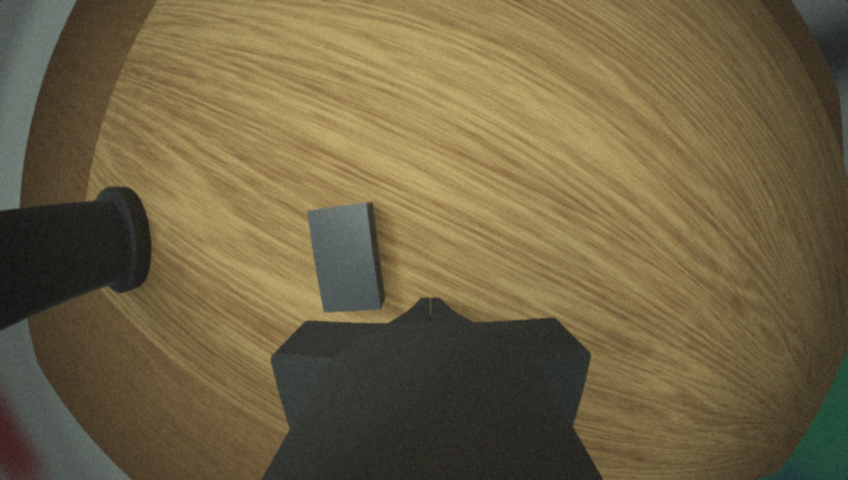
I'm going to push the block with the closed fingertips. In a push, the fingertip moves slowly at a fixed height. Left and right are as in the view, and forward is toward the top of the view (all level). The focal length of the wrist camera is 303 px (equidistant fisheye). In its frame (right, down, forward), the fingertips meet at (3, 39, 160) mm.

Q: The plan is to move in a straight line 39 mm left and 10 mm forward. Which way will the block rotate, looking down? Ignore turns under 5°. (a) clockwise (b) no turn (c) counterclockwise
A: a

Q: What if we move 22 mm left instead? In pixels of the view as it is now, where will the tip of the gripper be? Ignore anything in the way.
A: (389, 311)

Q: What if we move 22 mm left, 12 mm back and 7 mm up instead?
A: (388, 337)
